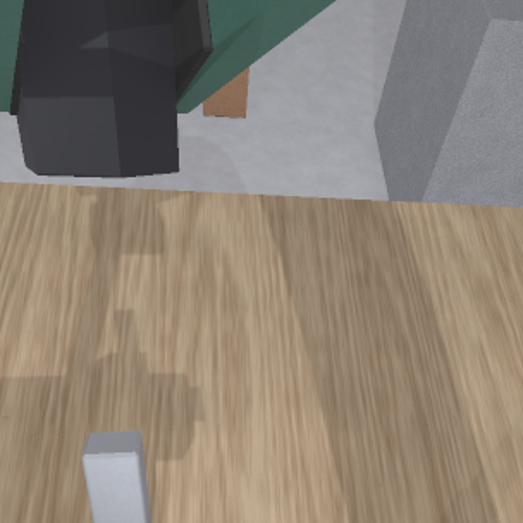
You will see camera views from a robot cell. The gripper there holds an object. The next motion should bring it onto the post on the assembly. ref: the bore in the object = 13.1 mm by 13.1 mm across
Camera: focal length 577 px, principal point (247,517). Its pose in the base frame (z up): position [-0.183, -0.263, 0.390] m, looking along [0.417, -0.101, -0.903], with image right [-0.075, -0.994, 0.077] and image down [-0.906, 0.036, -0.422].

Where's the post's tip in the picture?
(112,442)
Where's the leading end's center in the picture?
(101,170)
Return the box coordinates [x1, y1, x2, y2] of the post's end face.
[84, 430, 137, 454]
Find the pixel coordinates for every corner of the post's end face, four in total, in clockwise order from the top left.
(90,432), (137,430), (135,451), (84,454)
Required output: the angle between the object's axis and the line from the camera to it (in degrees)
85 degrees
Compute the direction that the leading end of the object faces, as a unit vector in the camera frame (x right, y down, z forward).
[-0.02, 0.81, 0.58]
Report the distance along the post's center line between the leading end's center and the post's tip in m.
0.0541 m
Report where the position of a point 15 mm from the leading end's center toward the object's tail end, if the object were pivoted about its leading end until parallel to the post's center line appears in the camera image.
(87,53)
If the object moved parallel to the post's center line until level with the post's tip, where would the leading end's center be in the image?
(137,461)
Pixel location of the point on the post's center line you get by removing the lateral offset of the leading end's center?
(71,167)
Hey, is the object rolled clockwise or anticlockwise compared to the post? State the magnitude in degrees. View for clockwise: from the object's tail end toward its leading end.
anticlockwise, 18 degrees
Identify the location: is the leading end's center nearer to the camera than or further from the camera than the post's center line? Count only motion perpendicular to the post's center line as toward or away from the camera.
nearer
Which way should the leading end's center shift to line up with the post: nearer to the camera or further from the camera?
further
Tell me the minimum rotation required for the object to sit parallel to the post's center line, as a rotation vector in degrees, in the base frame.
[-1, 2, 0]
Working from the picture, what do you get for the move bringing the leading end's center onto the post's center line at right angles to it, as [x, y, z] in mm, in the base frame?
[8.5, 6.3, -5.4]
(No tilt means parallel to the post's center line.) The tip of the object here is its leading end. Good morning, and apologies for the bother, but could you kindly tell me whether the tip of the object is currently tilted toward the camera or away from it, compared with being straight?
Away
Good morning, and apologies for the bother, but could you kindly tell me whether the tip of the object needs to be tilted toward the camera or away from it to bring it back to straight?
Toward
